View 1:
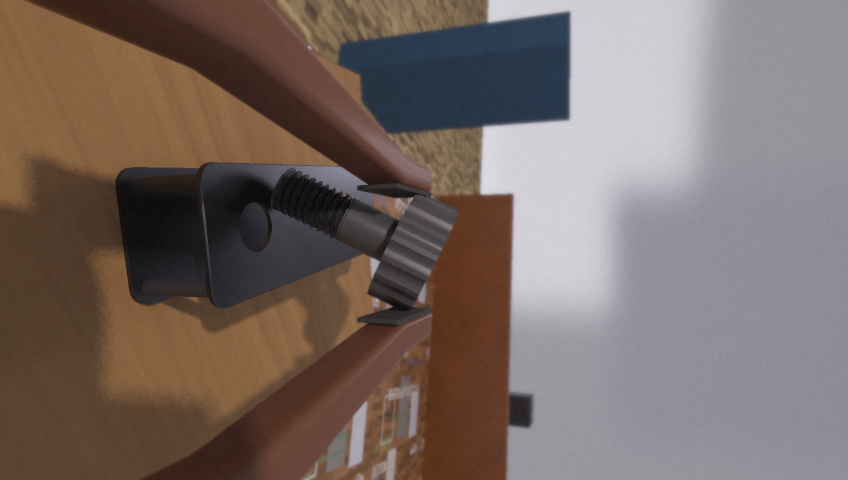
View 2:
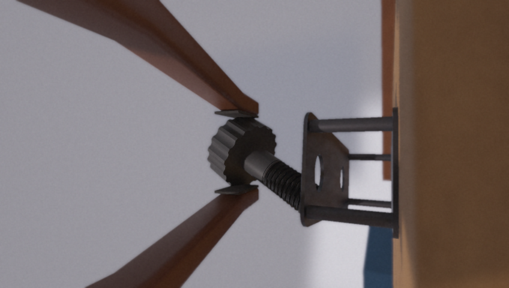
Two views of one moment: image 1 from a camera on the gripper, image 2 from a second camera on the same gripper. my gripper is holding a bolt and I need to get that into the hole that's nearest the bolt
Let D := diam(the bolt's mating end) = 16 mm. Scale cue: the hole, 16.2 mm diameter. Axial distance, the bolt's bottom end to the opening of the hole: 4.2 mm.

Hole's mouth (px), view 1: [256, 227]
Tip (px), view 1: [282, 187]
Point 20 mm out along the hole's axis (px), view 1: [311, 226]
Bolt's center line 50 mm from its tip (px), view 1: [416, 253]
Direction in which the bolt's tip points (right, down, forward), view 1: [-0.90, -0.44, 0.00]
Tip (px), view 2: [310, 200]
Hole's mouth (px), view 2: [315, 172]
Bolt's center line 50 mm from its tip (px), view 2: [242, 150]
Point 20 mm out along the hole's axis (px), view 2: [272, 171]
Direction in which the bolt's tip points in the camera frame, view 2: [0.66, 0.44, -0.61]
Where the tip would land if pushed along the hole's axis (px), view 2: [320, 201]
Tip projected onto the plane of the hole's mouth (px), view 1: [271, 188]
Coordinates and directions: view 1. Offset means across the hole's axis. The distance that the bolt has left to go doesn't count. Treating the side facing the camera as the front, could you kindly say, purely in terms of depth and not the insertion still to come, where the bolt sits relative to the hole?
Behind it
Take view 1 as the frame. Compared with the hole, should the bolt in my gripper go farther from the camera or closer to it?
It should go closer to the camera.
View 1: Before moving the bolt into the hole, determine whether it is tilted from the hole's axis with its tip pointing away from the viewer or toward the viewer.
Toward
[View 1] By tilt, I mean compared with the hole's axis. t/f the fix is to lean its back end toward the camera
true
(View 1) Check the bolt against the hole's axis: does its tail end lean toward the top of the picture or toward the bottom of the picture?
Down
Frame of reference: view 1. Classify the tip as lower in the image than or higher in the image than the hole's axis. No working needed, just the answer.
Higher
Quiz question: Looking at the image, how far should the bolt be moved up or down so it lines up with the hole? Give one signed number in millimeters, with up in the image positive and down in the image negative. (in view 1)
-12.6 mm
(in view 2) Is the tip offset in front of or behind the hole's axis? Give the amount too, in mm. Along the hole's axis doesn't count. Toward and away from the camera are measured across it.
Behind, 9.9 mm
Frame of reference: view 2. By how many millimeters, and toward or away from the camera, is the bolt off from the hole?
9.9 mm away from the camera.
